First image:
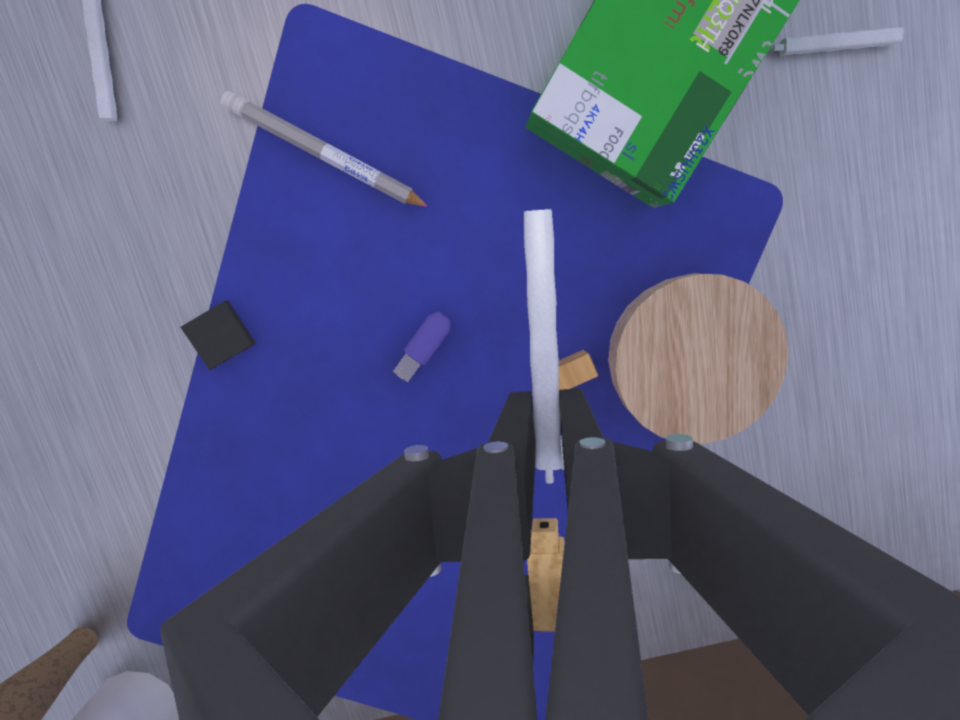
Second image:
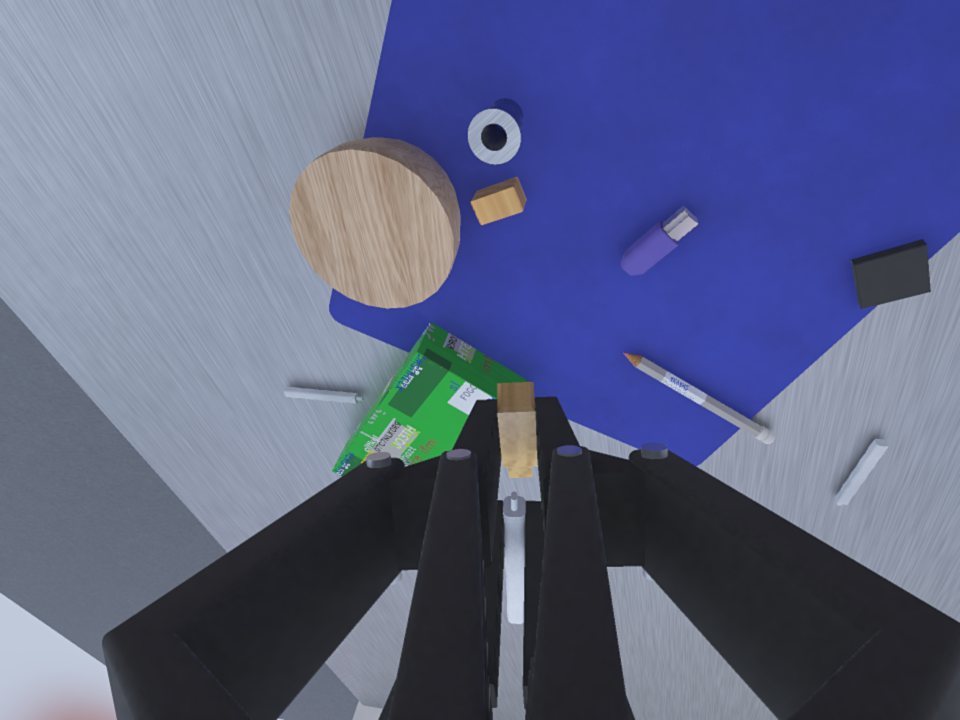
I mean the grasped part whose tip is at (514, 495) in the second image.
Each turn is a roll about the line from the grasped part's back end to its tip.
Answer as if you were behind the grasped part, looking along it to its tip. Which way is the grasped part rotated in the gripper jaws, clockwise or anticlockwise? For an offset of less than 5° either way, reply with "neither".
neither
